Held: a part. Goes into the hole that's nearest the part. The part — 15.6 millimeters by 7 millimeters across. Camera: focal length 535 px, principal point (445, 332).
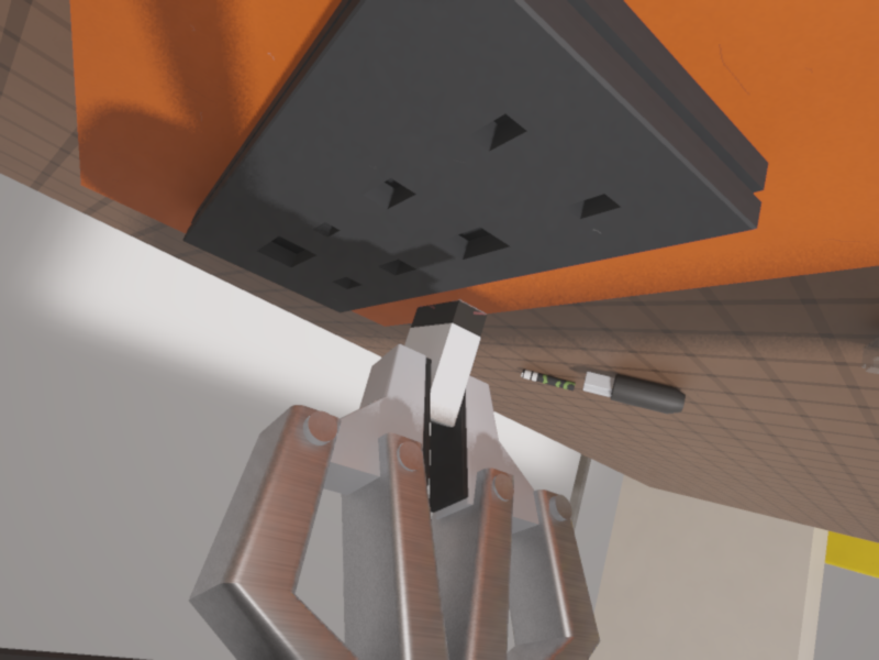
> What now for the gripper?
It's lined up and straight, so push it straight in.
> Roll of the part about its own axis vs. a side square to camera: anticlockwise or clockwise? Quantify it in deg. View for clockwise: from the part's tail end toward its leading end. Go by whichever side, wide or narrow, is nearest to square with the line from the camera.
30.6° clockwise
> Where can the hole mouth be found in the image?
(470, 244)
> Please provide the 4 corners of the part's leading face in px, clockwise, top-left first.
(417, 306), (459, 299), (487, 313), (443, 319)
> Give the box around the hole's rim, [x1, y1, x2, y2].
[433, 226, 510, 259]
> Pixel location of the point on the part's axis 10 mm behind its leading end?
(436, 355)
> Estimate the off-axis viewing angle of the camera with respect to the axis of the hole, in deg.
66.0
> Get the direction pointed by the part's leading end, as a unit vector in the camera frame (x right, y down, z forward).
[0.29, -0.92, 0.25]
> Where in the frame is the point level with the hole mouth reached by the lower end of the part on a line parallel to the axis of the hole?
(471, 245)
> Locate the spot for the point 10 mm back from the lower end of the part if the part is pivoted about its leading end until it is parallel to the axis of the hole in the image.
(436, 355)
